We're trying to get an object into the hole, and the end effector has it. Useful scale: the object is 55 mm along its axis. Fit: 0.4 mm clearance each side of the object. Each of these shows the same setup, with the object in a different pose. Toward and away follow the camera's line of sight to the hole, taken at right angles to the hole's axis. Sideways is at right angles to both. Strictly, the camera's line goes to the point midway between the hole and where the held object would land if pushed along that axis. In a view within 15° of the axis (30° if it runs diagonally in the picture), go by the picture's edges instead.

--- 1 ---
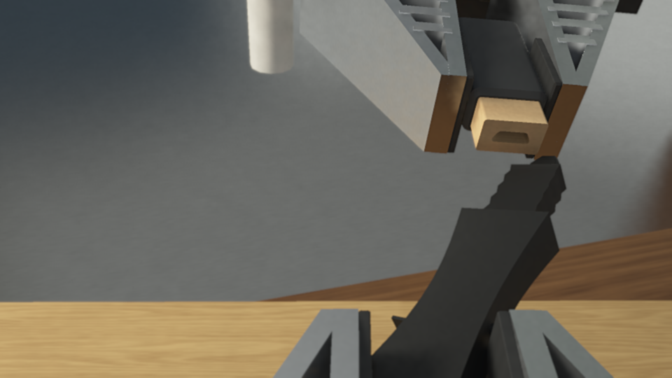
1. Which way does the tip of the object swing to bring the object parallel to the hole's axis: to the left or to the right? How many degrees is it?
28.6 deg left

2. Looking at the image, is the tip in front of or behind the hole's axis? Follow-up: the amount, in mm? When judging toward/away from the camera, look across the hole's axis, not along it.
6.7 mm behind

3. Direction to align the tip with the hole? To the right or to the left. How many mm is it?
4.9 mm left

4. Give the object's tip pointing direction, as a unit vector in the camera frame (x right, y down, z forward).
[0.53, -0.61, 0.60]

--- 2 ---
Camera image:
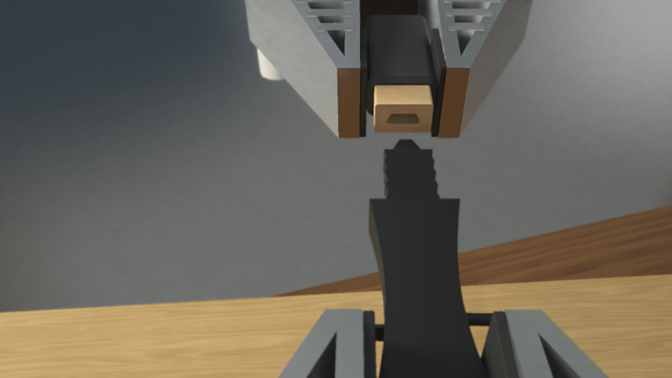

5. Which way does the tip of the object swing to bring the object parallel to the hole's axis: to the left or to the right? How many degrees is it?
0.0 deg

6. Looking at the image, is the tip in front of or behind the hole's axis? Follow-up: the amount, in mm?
0.0 mm

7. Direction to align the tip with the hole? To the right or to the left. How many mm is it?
0.0 mm

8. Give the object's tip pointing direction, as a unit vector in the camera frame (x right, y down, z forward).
[0.01, -0.68, 0.73]

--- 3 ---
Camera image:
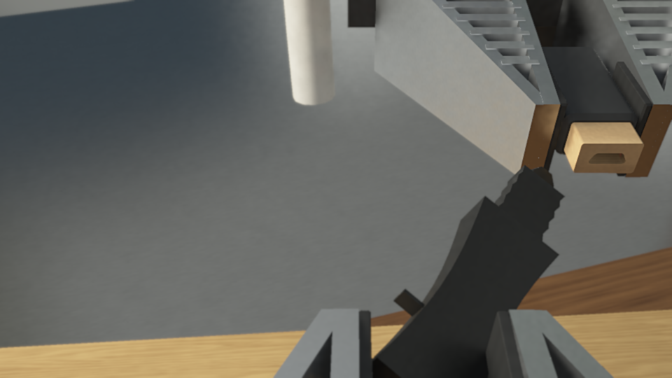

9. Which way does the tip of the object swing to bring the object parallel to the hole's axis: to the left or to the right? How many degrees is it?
25.9 deg left

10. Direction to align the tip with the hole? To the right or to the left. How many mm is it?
10.9 mm right

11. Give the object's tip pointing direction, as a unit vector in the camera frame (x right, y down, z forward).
[0.53, -0.55, 0.64]

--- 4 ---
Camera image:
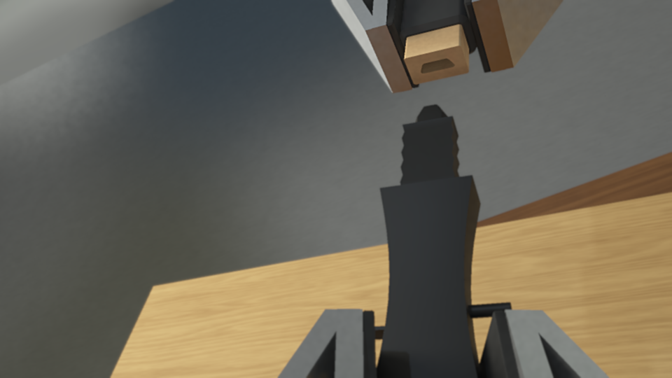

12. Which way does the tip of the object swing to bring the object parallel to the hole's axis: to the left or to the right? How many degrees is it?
2.6 deg right

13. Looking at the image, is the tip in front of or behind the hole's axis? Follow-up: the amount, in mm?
2.0 mm in front

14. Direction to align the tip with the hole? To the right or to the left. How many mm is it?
0.6 mm right

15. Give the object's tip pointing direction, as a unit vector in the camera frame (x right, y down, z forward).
[0.09, -0.80, 0.59]

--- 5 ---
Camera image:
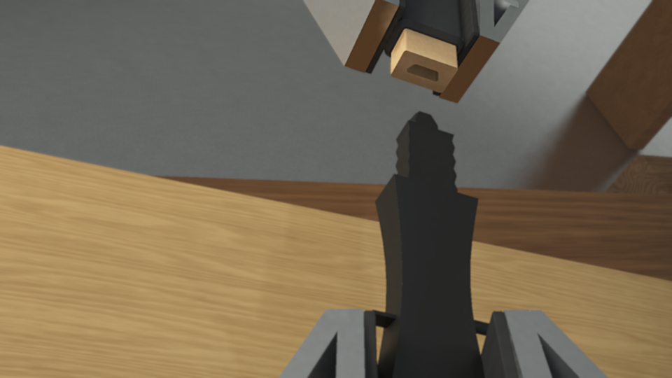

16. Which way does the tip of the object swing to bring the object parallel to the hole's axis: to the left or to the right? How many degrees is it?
0.1 deg left

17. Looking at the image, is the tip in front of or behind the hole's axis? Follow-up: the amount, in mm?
0.3 mm behind

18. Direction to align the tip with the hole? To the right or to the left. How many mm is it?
0.1 mm right

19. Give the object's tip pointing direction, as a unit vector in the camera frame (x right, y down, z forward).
[0.07, -0.78, 0.62]
